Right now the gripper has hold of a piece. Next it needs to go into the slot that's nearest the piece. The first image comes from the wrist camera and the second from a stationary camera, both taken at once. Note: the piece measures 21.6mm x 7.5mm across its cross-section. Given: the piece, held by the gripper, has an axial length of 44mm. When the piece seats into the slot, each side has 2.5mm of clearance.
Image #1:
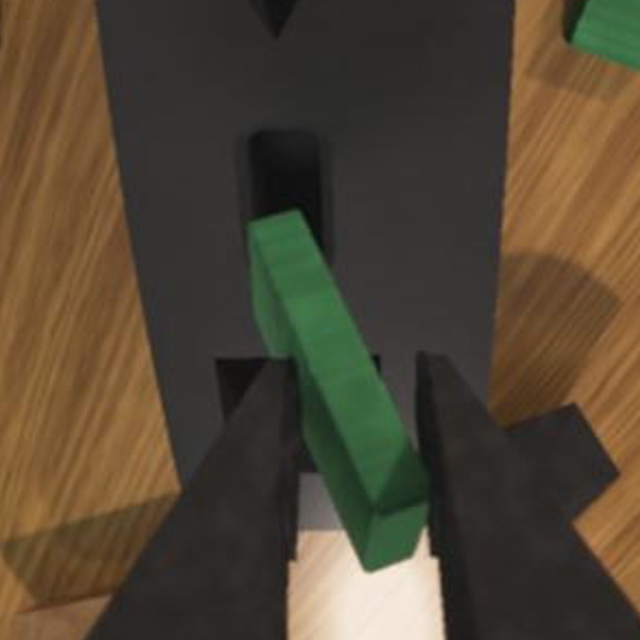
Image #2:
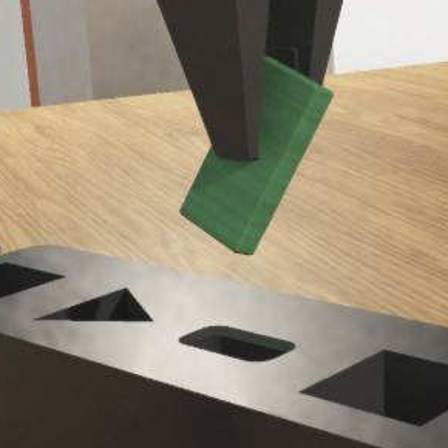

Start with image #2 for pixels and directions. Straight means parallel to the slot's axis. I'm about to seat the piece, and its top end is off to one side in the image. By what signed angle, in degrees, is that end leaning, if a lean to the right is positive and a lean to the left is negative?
30°
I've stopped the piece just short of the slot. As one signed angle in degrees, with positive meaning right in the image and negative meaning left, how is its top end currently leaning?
30°
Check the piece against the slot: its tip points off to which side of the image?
Left
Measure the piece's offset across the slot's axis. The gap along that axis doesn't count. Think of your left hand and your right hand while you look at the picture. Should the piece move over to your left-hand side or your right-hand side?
It should move over to the right-hand side.
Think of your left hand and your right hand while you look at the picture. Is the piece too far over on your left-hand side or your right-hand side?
It's too far over on the left-hand side.
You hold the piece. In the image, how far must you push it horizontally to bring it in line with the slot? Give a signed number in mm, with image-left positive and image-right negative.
-3.5 mm
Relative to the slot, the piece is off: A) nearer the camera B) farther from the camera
B
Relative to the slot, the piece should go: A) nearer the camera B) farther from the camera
A
